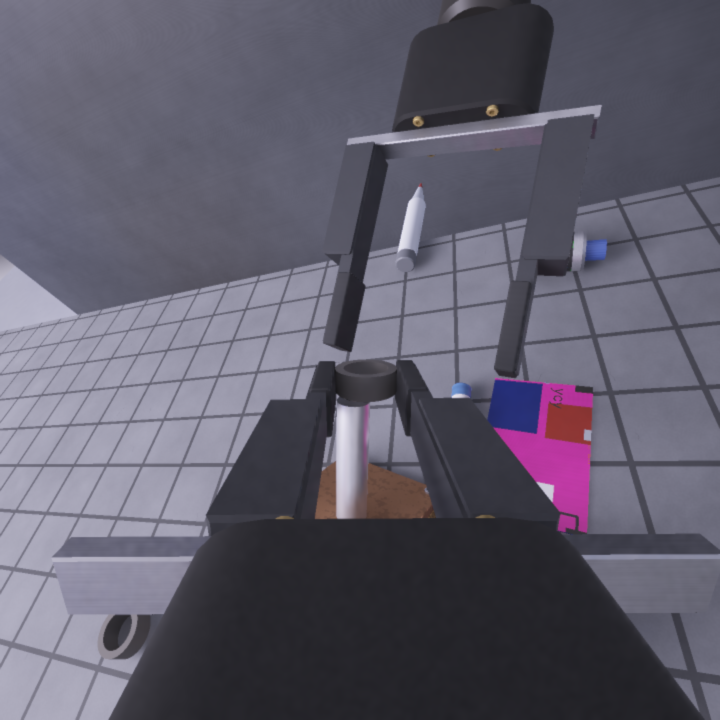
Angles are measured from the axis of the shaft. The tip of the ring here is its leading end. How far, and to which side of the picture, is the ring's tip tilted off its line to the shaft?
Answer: 1.6° to the right

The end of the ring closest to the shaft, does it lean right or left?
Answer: It leans right.

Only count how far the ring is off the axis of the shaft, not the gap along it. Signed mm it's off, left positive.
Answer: -6 mm

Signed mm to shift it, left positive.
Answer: 6 mm
